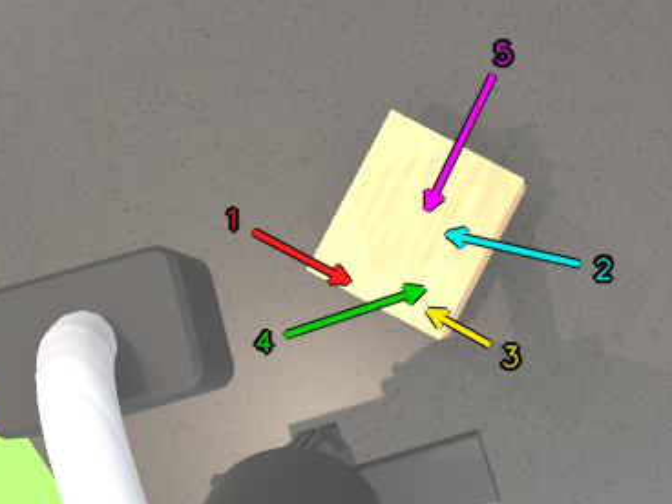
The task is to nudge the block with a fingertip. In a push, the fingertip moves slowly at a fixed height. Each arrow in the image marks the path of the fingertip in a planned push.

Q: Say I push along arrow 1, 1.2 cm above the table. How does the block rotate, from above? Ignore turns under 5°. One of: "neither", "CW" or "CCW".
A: CCW
